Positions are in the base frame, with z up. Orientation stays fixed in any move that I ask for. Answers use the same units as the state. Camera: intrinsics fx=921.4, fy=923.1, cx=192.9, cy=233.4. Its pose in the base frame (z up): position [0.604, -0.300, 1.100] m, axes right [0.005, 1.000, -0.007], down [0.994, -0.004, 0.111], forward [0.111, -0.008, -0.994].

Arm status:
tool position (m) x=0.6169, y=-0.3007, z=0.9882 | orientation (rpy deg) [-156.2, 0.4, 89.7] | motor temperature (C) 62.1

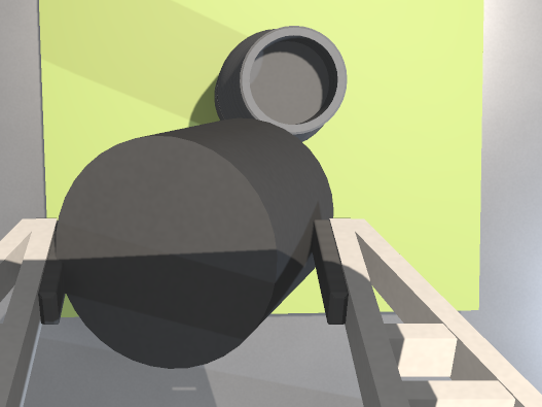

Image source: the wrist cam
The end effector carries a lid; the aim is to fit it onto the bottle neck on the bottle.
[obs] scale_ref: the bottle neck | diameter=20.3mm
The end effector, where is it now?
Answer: x=0.6169, y=-0.3007, z=0.9882
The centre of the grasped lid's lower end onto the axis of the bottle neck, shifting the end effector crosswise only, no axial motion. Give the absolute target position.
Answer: x=0.5967, y=-0.2890, z=0.9882
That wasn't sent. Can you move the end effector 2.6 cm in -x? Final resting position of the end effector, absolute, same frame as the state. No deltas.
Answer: x=0.5909, y=-0.3007, z=0.9882
